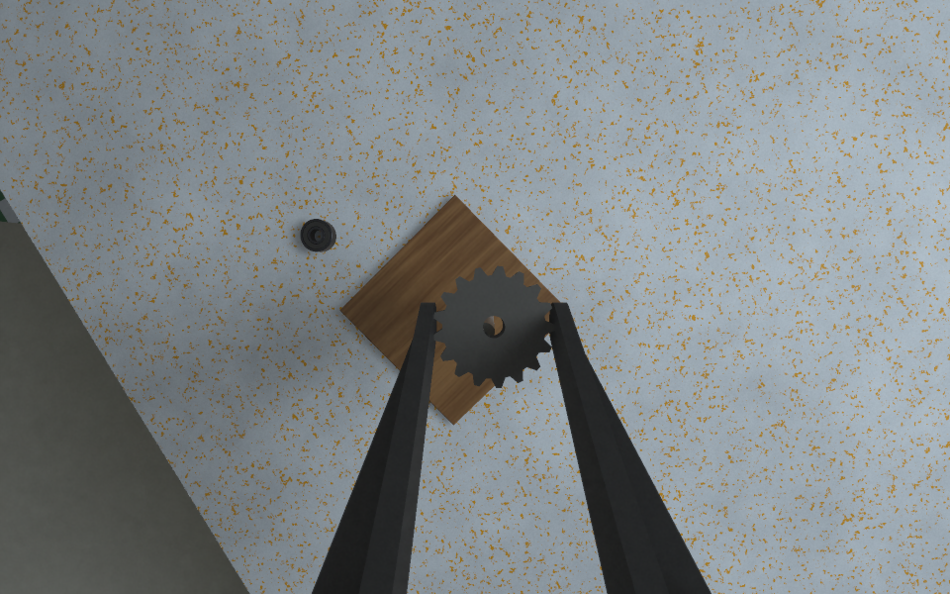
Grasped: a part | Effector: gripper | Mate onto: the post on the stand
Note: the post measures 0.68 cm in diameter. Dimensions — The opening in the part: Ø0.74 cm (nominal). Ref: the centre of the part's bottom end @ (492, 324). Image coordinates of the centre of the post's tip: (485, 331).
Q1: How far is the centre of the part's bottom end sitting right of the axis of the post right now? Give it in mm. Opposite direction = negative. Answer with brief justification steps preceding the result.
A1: Leading end at (492, 324), post at (485, 331)
Gap along the axis ≈ 2.5 mm
Pushed straight on, it lands at (492, 324)
Its miss has a component of 7.0 px right
Scale that way ≈ 2.72 px/mm
Offset = 7.0 / 2.72 = 2.6 mm
Answer: +2.6
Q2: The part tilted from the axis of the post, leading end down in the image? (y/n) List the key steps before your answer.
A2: Leading end at (492, 324)
10 mm back along its center line: (493, 326)
If it were straight, that would be at (492, 328)
The difference has a component of 1.7 px up in the image
At about 2.93 px/mm, that's 1.7 / 2.93 = 0.6 mm
Its rear end leans asin(0.6 / 10) = 3° that way, so its leading end points down in the image
Answer: Yes
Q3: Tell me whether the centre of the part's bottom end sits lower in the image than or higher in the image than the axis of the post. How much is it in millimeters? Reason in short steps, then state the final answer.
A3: Leading end at (492, 324), post at (485, 331)
Gap along the axis ≈ 2.5 mm
Pushed straight on, it lands at (492, 324)
Its miss has a component of 7.9 px up in the image
Scale that way ≈ 2.71 px/mm
Offset = 7.9 / 2.71 = 2.9 mm
Answer: 2.9 mm higher
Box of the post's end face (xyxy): [476, 322, 494, 340]
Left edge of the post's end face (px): (476, 331)
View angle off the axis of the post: 8°
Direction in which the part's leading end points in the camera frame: [0.00, 0.00, 1.00]
